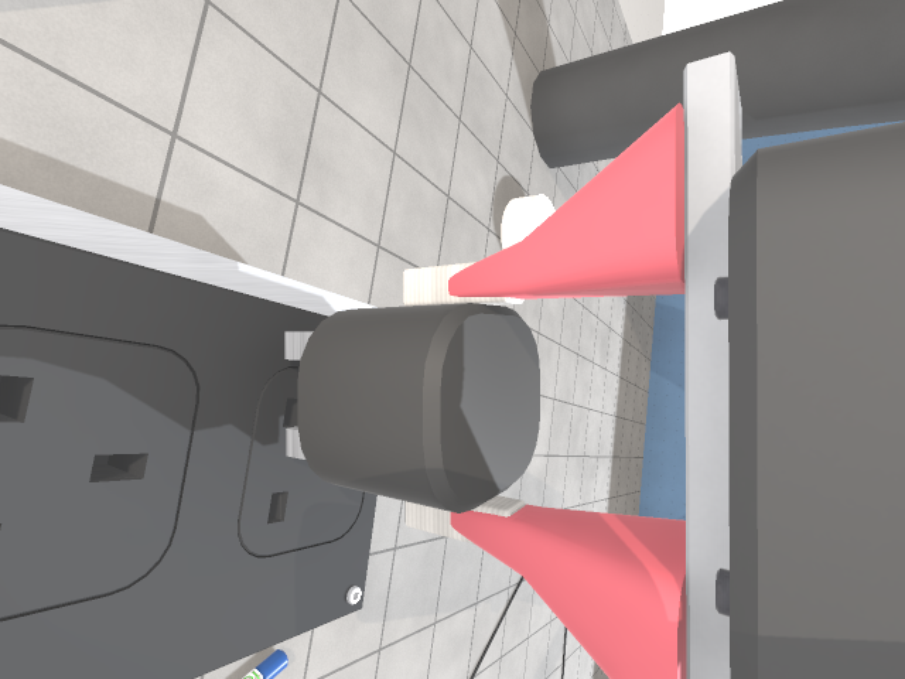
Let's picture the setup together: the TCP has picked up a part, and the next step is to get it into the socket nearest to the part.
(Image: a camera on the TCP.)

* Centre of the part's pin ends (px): x=323, y=389
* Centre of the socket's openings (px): x=316, y=458
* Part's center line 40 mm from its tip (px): x=459, y=399
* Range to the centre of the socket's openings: 13.1 cm
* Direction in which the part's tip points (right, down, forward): [-0.84, 0.00, 0.55]
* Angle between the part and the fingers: 0 degrees
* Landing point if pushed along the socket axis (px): x=315, y=388
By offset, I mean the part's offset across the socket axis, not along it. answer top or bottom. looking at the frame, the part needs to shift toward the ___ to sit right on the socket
bottom
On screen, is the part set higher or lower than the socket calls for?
higher
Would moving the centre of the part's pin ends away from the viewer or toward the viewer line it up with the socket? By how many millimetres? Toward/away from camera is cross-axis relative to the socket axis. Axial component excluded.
Away, 6 mm
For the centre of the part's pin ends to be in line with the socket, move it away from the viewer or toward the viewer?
Away
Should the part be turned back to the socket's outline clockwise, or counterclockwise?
clockwise
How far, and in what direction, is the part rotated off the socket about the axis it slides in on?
10 degrees counterclockwise
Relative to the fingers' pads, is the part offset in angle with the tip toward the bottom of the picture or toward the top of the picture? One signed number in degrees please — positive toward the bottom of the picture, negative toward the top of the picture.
0
